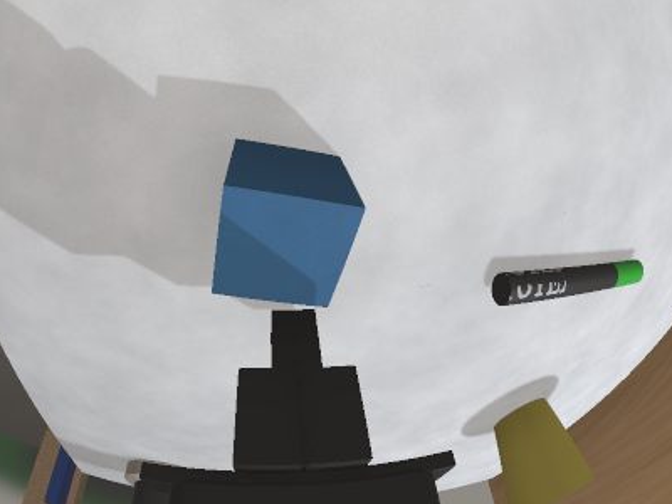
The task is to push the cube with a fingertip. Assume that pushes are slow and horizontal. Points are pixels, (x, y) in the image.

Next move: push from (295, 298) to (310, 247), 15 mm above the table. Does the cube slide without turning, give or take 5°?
No

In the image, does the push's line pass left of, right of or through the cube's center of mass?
Right of it

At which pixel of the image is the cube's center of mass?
(280, 219)

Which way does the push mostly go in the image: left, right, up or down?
up
